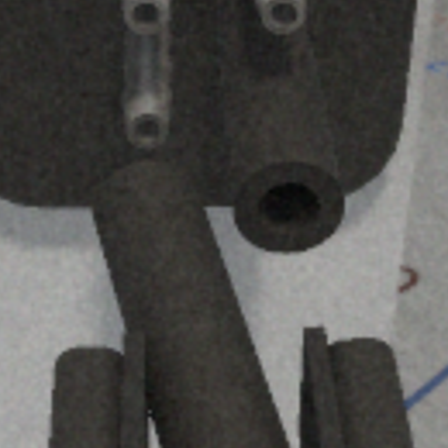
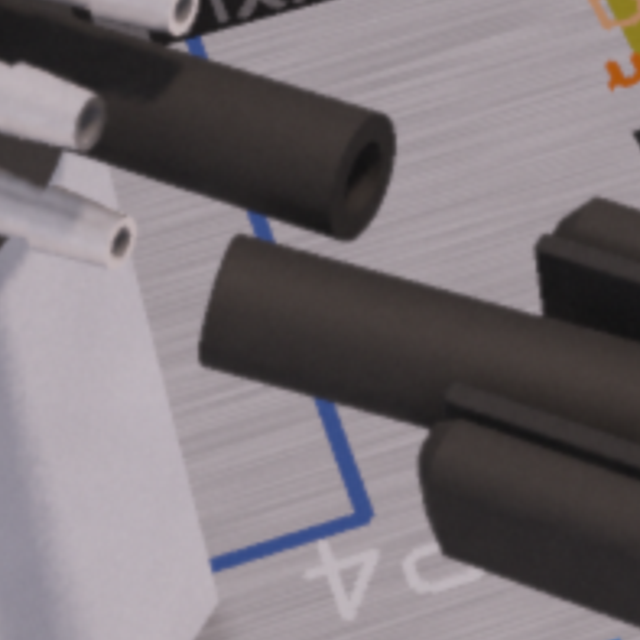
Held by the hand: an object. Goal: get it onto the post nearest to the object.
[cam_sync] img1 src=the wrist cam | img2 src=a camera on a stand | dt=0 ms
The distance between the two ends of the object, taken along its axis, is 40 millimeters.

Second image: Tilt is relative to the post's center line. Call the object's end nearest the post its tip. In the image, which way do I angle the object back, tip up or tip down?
Tip up
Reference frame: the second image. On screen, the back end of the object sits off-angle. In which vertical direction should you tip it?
Down
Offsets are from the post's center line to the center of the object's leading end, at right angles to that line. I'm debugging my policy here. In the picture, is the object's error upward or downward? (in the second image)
Downward
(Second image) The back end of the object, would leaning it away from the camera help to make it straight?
No
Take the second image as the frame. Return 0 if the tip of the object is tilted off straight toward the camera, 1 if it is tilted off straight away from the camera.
0
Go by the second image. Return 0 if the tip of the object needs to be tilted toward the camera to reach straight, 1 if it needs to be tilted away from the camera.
1
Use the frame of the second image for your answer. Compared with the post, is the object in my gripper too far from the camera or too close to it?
It's too far from the camera.
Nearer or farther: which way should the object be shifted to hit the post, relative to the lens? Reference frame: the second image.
Nearer
